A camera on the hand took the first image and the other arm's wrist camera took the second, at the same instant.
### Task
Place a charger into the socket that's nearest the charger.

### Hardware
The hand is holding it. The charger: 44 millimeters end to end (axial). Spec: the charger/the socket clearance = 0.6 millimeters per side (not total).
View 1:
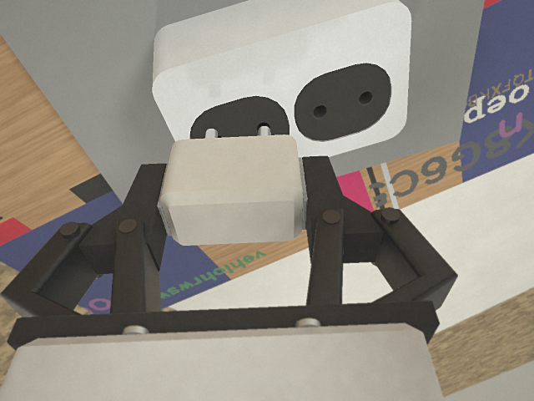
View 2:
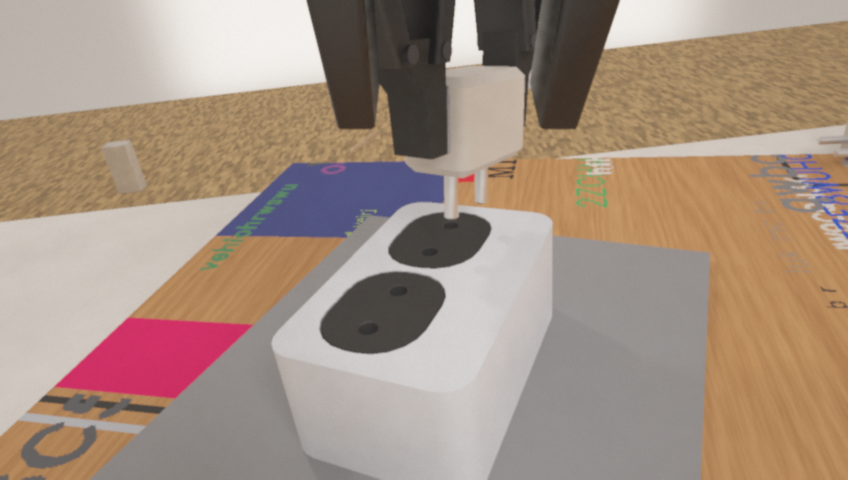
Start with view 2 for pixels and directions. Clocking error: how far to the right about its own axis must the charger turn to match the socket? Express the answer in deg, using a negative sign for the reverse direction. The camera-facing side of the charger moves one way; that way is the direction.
10
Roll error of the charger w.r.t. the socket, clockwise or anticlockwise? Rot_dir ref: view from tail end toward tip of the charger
clockwise
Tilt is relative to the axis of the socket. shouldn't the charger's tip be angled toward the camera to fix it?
no
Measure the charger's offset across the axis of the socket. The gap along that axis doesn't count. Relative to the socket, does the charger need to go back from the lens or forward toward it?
Back from the lens, 4.5 mm.
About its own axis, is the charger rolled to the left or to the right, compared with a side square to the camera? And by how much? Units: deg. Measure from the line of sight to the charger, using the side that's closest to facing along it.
left, 31°
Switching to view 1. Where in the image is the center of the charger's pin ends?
(238, 131)
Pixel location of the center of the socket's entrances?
(240, 135)
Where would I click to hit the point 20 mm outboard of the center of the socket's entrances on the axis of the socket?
(248, 167)
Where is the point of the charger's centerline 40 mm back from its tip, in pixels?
(234, 213)
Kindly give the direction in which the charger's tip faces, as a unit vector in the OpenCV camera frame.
[-0.02, -0.72, 0.69]
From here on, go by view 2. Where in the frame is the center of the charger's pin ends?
(466, 209)
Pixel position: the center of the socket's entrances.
(440, 237)
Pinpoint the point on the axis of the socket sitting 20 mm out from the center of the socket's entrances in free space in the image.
(434, 184)
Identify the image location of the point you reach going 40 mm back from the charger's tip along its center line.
(466, 84)
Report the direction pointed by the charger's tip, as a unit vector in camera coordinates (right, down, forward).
[0.03, 0.93, 0.36]
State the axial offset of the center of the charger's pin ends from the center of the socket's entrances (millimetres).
11.9 mm
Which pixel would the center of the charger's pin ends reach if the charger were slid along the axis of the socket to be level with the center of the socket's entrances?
(469, 241)
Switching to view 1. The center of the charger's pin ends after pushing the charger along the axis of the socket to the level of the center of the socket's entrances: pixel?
(234, 113)
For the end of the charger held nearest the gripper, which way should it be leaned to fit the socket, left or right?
right
